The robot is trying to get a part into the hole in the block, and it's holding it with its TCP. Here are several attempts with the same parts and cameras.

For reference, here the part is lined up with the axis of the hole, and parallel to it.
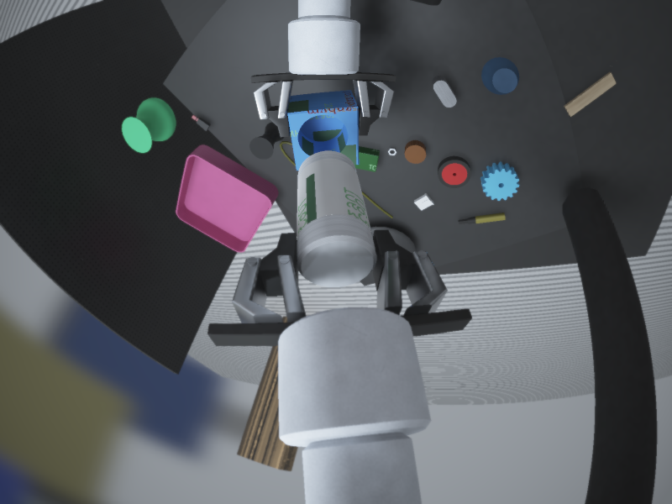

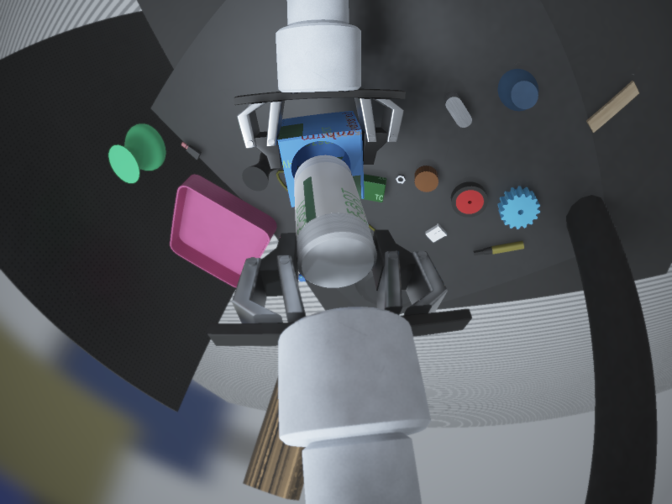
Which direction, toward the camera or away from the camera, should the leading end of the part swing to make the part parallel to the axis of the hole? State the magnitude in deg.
Away, 1°
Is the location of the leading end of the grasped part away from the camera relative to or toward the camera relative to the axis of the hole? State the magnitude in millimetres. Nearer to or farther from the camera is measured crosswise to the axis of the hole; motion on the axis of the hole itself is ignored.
Away, 5.1 mm
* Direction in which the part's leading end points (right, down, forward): [-0.13, -0.71, 0.70]
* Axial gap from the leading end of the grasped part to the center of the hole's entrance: 7.5 mm

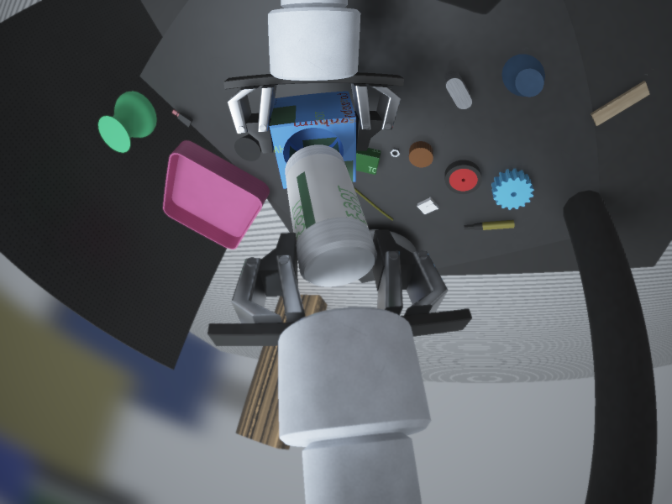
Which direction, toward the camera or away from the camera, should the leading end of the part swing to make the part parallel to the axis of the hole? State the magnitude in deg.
0°
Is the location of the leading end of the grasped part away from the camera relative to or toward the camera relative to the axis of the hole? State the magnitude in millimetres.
Away, 2.6 mm
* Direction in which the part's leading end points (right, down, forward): [-0.20, -0.80, 0.56]
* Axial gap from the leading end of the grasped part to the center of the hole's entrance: 13.4 mm

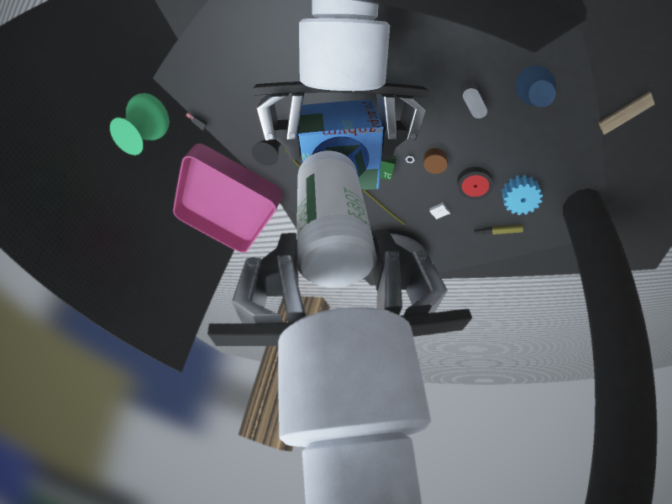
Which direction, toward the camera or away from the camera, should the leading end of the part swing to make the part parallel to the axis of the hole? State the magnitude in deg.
Toward, 5°
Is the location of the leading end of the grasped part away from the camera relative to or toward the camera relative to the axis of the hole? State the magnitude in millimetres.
Away, 1.4 mm
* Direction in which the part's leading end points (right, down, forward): [-0.08, -0.75, 0.66]
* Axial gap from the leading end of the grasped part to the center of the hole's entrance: 11.8 mm
